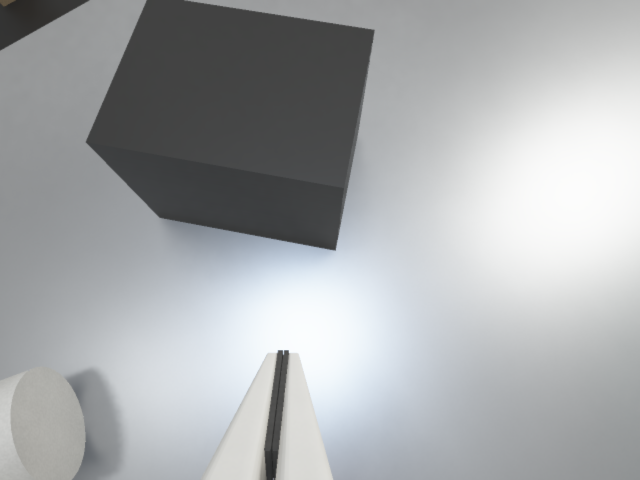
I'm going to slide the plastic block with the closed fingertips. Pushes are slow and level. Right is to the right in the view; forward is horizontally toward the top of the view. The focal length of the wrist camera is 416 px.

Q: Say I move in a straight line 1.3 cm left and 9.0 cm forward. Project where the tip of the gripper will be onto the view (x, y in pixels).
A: [255, 102]

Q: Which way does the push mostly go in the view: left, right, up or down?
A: up

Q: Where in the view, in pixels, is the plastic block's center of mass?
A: [252, 136]

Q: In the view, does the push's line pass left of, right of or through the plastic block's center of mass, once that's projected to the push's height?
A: Right of it

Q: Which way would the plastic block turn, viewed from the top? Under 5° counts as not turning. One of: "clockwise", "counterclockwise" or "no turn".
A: counterclockwise

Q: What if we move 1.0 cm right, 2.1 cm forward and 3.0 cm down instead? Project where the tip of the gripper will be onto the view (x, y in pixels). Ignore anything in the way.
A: [319, 308]

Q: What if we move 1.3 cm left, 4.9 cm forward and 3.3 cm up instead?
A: [228, 157]

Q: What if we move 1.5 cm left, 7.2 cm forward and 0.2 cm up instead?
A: [246, 145]

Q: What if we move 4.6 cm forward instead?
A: [287, 216]

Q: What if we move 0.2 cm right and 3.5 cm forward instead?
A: [294, 250]

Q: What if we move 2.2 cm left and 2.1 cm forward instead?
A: [214, 292]
